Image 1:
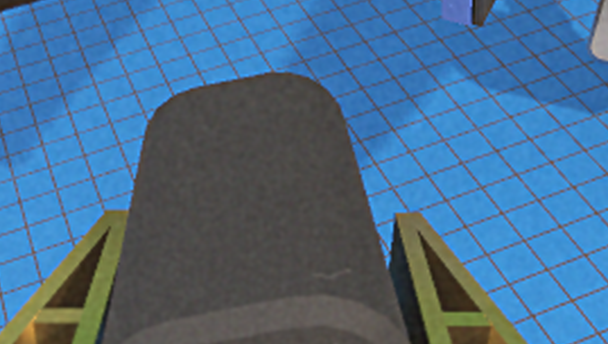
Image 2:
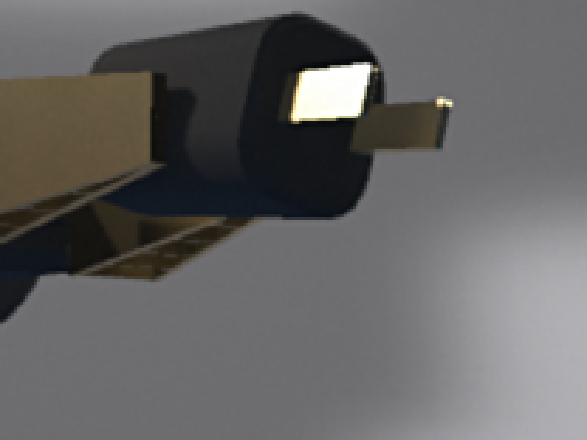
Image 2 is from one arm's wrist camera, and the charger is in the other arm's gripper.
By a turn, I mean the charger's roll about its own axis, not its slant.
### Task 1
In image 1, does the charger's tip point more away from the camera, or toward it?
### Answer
away
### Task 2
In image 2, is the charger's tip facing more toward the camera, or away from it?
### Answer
toward
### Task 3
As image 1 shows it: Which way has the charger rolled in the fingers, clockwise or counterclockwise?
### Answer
counterclockwise
